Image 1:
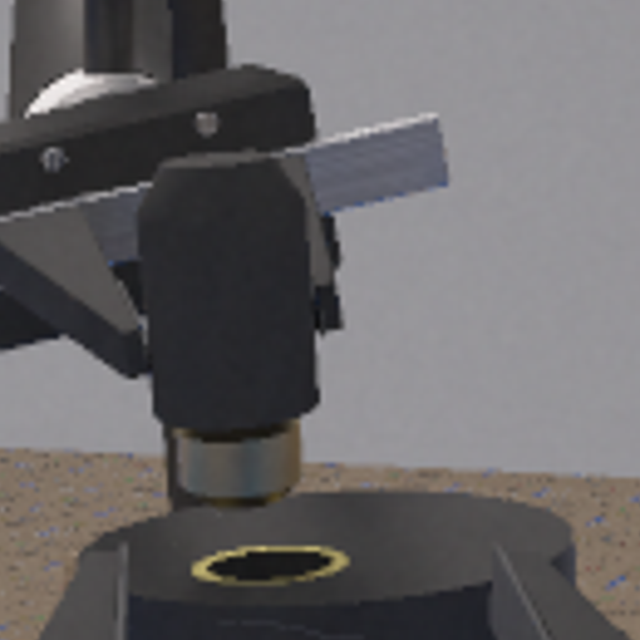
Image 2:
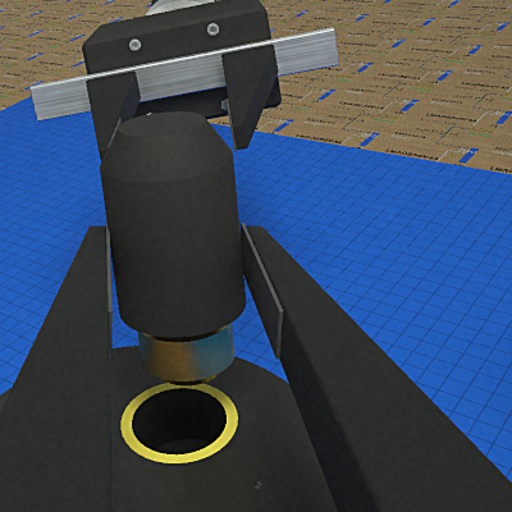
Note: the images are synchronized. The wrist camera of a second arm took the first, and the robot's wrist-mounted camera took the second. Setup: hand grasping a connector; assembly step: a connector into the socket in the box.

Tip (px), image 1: (243, 495)
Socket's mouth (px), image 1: (270, 564)
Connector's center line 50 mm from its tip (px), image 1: (217, 167)
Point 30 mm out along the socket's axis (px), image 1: (256, 371)
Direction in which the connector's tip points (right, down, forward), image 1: [0.09, 0.97, 0.24]
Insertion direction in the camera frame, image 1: [0.08, 0.99, 0.12]
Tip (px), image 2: (189, 367)
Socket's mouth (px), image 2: (178, 419)
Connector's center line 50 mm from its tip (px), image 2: (162, 130)
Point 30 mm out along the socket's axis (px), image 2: (161, 296)
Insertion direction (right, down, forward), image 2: [0.15, 0.91, 0.38]
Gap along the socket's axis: 11.5 mm
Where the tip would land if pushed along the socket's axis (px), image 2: (195, 412)
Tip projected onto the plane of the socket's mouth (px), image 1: (249, 569)

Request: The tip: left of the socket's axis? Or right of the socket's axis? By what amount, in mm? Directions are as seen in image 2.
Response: Right, 3.5 mm

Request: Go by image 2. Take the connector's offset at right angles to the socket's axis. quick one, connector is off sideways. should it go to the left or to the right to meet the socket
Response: to the left

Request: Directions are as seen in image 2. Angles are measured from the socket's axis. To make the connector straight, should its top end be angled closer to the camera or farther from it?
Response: It should be angled closer to the camera.

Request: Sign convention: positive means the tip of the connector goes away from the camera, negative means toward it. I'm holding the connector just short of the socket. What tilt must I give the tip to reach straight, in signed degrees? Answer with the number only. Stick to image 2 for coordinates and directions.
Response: 7

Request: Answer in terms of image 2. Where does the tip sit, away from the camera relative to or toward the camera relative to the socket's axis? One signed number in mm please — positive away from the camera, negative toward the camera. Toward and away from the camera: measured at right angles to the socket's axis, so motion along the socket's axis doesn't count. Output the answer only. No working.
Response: 1.6

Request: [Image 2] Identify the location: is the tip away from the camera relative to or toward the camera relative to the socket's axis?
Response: Away

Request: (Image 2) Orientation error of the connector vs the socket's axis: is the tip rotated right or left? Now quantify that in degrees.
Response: Left, 1°

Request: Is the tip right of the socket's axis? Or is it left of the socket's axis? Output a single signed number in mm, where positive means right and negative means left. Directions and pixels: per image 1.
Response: -3.3
